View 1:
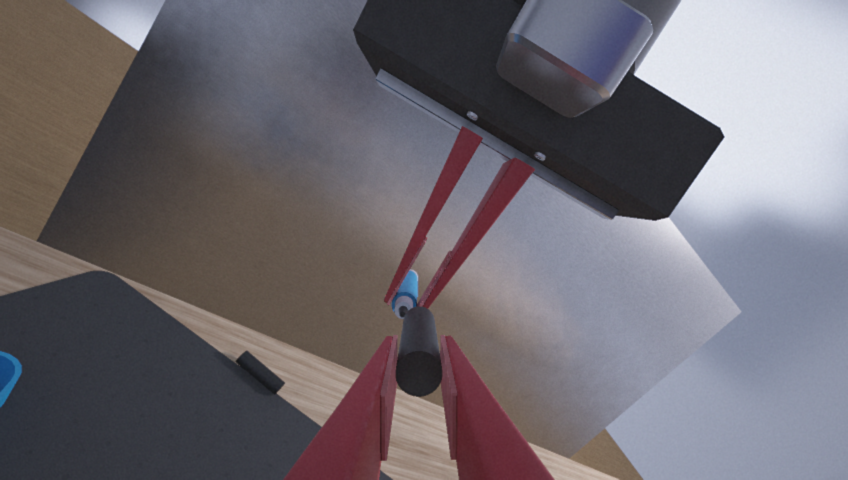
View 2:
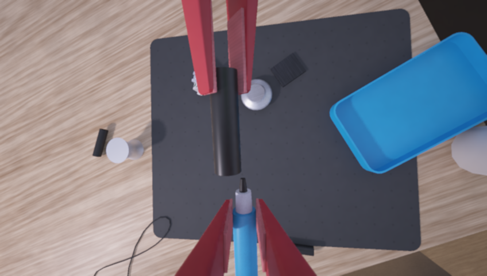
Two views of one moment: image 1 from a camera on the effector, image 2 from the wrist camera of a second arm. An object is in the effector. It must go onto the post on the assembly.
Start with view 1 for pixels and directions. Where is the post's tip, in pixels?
(402, 314)
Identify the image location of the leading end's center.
(419, 321)
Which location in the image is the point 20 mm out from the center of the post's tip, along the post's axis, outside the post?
(400, 328)
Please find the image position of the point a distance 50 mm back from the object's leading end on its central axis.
(418, 371)
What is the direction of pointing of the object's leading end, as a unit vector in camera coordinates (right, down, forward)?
[-0.03, -0.07, 1.00]
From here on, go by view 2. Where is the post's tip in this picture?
(242, 178)
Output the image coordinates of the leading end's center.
(228, 171)
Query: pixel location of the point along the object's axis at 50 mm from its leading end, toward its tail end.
(223, 73)
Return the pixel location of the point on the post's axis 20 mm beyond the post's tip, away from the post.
(241, 142)
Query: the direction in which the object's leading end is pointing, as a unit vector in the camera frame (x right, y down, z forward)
[0.04, 0.99, 0.15]
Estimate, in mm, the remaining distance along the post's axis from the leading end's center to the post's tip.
4.7 mm
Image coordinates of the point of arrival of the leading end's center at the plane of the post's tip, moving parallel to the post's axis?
(228, 180)
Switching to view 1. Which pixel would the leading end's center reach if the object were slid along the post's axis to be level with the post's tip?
(419, 318)
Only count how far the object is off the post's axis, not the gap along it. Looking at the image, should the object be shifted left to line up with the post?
Yes
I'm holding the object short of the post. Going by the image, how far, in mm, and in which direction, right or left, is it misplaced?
7.8 mm, right
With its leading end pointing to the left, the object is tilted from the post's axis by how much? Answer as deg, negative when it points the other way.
0
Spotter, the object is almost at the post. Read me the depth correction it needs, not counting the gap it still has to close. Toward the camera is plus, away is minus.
+1.1 mm
